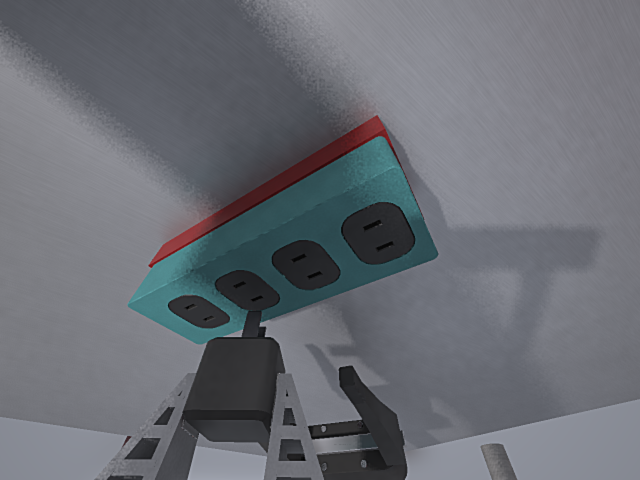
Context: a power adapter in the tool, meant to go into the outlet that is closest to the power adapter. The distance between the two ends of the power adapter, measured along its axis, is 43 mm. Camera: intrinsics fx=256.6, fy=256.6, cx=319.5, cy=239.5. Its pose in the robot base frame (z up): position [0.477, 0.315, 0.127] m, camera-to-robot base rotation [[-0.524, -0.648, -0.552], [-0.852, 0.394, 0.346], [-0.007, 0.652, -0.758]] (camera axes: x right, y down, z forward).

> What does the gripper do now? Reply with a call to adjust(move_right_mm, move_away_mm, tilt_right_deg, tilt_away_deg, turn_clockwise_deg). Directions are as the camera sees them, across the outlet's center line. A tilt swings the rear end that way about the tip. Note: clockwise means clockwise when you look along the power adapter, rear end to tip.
adjust(-7.3, -2.0, 0, 0, -31)

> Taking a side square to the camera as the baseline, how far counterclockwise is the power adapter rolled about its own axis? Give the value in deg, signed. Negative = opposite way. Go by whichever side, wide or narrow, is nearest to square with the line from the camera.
16

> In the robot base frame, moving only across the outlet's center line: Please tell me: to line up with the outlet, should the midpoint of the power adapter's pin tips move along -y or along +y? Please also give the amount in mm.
+y, 3 mm

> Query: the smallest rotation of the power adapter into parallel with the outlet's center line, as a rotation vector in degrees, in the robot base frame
[0, 0, 0]

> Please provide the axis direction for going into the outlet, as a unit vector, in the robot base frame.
[0.00, 0.00, -1.00]
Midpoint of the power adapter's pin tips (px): (257, 319)
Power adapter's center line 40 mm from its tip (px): (235, 420)
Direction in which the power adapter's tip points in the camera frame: [0.01, -0.65, 0.76]
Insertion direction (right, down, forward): [0.01, -0.65, 0.76]
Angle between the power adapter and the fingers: 0 deg
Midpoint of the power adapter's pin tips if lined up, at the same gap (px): (242, 314)
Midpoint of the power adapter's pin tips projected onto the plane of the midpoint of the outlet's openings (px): (262, 297)
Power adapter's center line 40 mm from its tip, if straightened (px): (235, 420)
